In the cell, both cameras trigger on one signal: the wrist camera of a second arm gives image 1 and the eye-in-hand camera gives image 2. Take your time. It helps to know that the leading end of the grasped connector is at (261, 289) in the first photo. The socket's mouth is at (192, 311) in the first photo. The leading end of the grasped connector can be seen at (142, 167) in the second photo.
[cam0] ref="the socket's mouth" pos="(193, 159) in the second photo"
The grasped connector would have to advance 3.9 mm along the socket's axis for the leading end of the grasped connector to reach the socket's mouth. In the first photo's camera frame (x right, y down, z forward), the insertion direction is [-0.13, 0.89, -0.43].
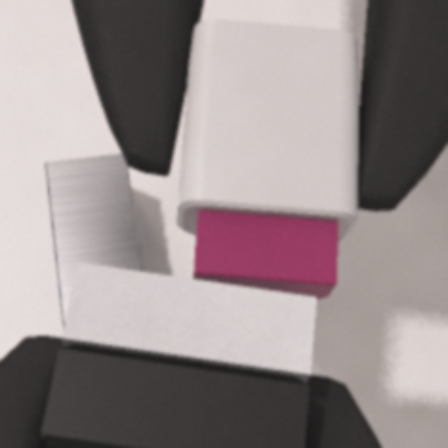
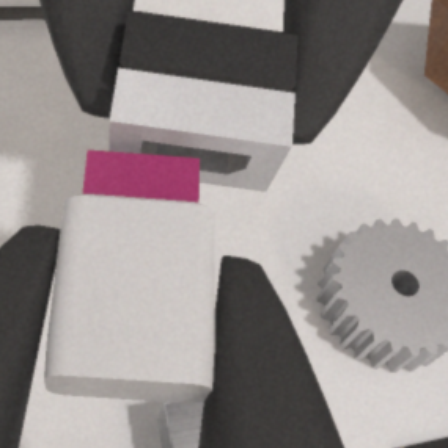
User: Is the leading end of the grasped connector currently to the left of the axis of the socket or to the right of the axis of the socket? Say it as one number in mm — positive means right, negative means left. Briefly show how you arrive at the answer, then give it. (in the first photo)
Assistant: Tip at (261, 289), socket at (192, 311)
Gap along the axis ≈ 3.9 mm
Pushed straight in, it lands at (258, 315)
Its miss has a component of 66.2 px right
Scale that way ≈ 7.23 px/mm
Offset = 66.2 / 7.23 = 9.2 mm
So: 9.2
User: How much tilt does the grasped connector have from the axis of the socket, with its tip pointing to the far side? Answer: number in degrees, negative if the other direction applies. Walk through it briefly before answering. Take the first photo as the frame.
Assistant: Tip at (261, 289)
30 mm back along its center line: (270, 99)
If it were straight, that would be at (280, 113)
The difference has a component of 14.9 px to the near side
At about 4.04 px/mm, that's 14.9 / 4.04 = 3.7 mm
Its back end leans asin(3.7 / 30) = 7° that way, so its tip points to the far side
So: 7
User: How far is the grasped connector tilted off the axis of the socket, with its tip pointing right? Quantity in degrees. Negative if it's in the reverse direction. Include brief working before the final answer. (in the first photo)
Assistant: Tip at (261, 289)
30 mm back along its center line: (270, 99)
If it were straight, that would be at (280, 113)
The difference has a component of 12.5 px left
At about 6.58 px/mm, that's 12.5 / 6.58 = 1.9 mm
Its back end leans asin(1.9 / 30) = 4° that way, so its tip points right
So: 4
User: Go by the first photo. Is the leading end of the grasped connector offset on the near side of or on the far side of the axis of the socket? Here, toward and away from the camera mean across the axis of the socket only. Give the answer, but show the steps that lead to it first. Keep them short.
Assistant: The first photo: tip at (261, 289), socket at (192, 311)
The second photo: tip at (142, 167), socket at (193, 159)
Let g be the gap along the axis, d the offset away from the first photo's camera, and s the offset to the right in the first photo
s ≈ 9.2 mm
In the first photo it looks 4.4 mm out along the axis: 0.92 g - 0.39 d + 0.02 s = 4.4
In the second photo it looks 2.4 mm out along the axis: 0.91 g + 0.41 d - 0.05 s = 2.4
Solving: g = 3.9 mm, d = -1.6 mm
So: near side
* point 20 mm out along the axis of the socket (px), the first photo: (210, 189)
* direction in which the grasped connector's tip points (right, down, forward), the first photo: [-0.07, 0.94, -0.32]
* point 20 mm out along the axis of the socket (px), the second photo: (181, 264)
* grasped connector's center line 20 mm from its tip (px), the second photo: (135, 272)
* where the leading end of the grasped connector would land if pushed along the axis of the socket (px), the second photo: (145, 147)
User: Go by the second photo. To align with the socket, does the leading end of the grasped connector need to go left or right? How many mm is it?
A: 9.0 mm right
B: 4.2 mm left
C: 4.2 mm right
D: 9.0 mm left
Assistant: A
